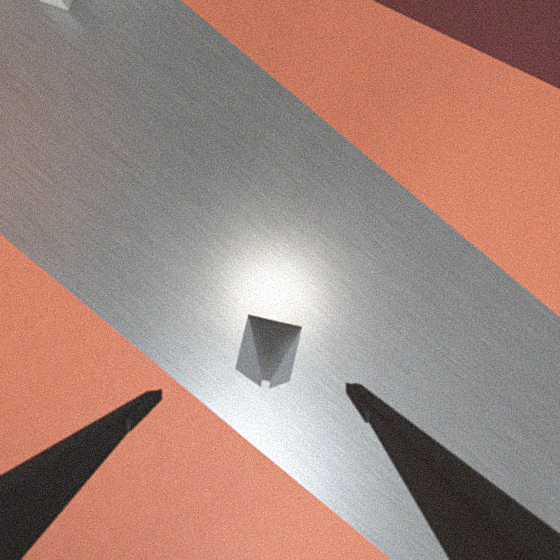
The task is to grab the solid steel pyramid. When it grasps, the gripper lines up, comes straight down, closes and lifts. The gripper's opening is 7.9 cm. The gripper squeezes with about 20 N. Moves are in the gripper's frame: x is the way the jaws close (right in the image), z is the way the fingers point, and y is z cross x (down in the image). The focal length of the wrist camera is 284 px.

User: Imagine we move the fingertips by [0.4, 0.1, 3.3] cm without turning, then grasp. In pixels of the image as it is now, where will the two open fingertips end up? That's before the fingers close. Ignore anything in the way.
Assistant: [194, 372] and [338, 367]

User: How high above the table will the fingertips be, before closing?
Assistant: 5.5 cm

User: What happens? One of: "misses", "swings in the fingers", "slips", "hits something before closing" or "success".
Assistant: success

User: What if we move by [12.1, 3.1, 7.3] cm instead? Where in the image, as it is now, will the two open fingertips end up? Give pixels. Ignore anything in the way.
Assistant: [380, 392] and [492, 388]

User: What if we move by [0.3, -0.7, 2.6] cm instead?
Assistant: [186, 361] and [337, 356]

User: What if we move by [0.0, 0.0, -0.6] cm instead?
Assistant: [157, 399] and [348, 392]

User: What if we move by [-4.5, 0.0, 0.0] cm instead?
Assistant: [55, 397] and [240, 391]

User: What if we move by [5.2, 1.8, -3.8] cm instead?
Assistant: [289, 497] and [550, 486]

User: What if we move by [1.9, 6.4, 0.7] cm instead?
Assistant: [213, 528] and [386, 520]

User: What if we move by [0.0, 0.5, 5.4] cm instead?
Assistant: [197, 369] and [324, 364]

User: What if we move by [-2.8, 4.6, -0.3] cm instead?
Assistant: [94, 509] and [284, 501]
